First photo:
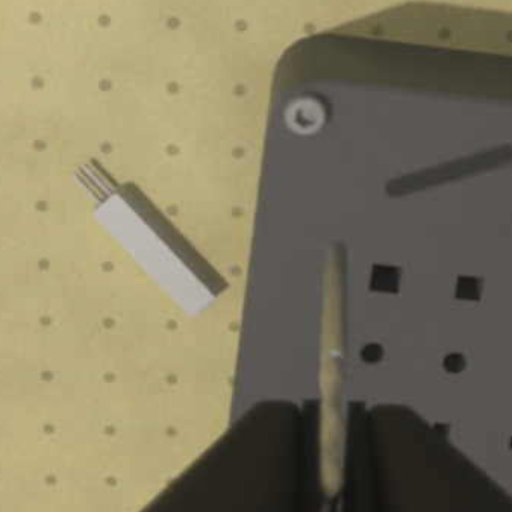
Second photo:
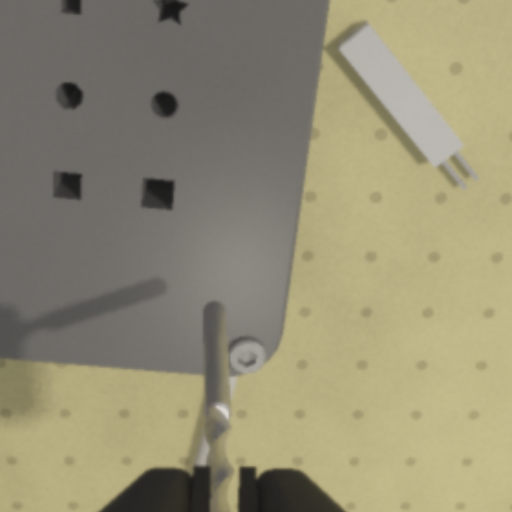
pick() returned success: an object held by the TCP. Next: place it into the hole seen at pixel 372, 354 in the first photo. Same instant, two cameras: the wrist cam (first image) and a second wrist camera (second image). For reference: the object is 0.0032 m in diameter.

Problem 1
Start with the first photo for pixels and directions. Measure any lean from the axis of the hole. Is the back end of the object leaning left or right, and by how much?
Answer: Left, 2°

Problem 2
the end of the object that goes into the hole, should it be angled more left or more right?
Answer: left

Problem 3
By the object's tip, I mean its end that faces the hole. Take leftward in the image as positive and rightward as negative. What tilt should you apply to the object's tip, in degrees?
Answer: 2°

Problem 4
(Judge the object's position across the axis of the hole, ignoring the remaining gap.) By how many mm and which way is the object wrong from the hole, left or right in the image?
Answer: 4.2 mm left

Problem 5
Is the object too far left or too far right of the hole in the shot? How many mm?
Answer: Left, 4.2 mm

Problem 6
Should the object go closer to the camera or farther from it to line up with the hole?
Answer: Farther

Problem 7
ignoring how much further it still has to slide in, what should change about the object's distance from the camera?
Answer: make it farther
